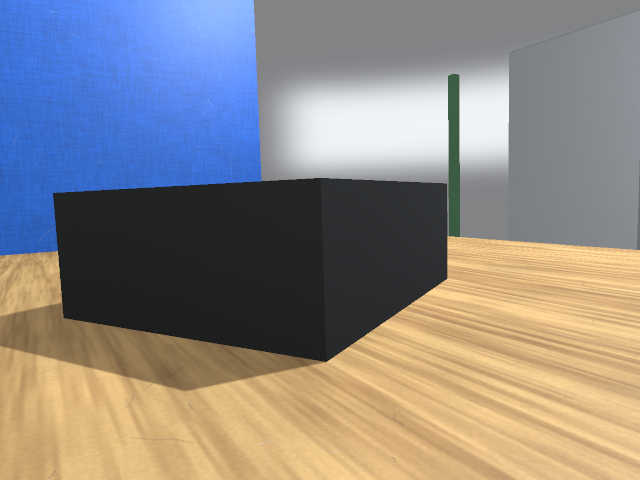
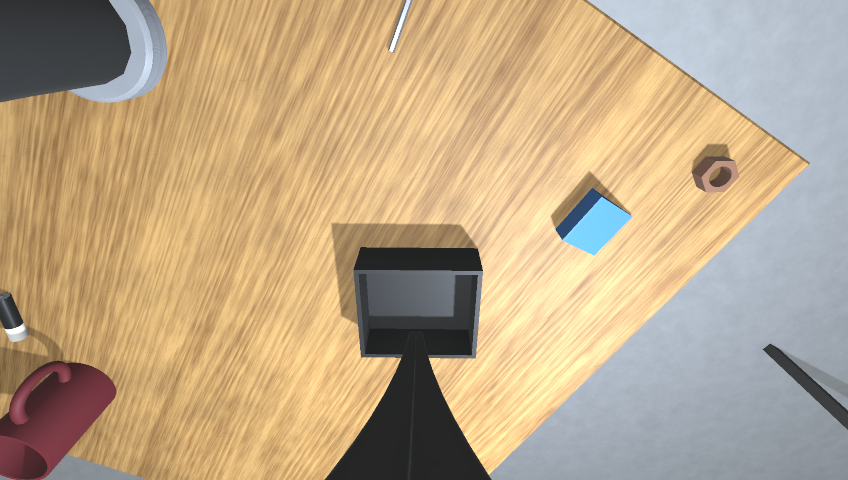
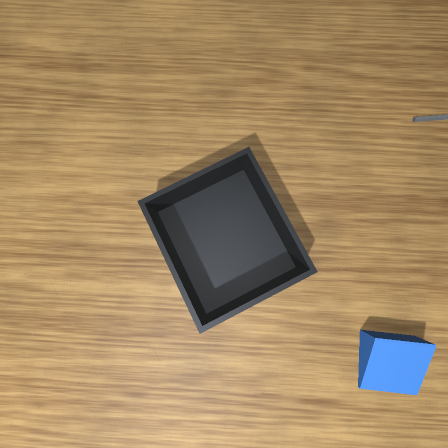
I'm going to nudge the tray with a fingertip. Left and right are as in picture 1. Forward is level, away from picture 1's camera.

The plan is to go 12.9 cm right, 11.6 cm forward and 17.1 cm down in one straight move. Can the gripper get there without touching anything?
Yes.
